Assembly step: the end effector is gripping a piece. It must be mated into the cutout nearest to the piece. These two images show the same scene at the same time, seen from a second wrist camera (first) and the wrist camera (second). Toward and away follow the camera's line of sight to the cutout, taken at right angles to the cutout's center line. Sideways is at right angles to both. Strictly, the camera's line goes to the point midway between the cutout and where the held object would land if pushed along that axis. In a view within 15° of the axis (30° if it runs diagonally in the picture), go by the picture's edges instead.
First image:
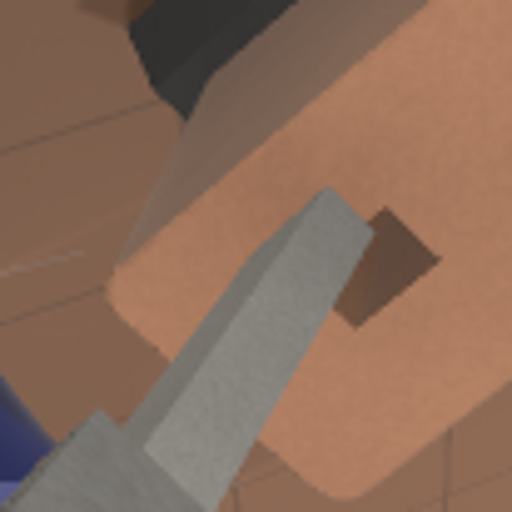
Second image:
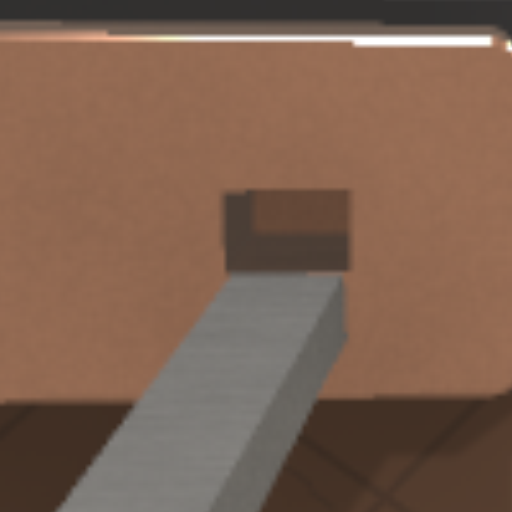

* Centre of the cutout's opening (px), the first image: [370, 269]
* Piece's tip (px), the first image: [313, 242]
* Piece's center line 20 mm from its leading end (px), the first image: [260, 323]
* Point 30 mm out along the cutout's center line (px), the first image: [310, 476]
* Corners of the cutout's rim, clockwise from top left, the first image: [299, 277], [385, 206], [442, 260], [355, 330]
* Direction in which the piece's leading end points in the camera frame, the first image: [-0.02, -0.26, 0.97]
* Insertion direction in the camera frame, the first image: [-0.03, -0.44, 0.90]
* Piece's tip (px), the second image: [290, 306]
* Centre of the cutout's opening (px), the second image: [287, 231]
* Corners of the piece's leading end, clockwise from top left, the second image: [232, 274], [344, 273], [347, 338], [236, 339]
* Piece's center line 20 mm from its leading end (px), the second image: [236, 392]
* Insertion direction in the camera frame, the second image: [-0.13, -0.10, 0.99]
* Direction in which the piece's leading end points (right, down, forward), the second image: [-0.02, -0.26, 0.97]
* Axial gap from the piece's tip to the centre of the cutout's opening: 0.003 m
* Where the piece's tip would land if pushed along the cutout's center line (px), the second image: [292, 300]
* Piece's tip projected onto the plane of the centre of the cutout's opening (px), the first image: [319, 225]
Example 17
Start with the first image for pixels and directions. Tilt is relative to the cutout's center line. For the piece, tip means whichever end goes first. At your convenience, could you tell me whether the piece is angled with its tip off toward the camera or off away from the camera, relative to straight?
Away
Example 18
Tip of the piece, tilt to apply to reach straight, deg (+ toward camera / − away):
10°
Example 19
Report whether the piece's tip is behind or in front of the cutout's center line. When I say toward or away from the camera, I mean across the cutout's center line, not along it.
In front
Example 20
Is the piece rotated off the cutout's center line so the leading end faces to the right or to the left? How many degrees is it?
5° right
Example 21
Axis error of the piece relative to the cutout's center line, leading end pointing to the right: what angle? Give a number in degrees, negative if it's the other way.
5
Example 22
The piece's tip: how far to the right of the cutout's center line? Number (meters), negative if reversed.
-0.005
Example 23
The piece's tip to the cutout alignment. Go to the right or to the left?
Right
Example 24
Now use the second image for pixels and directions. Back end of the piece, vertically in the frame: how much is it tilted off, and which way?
9°, down
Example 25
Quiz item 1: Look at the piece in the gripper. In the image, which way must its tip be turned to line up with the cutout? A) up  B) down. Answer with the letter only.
B
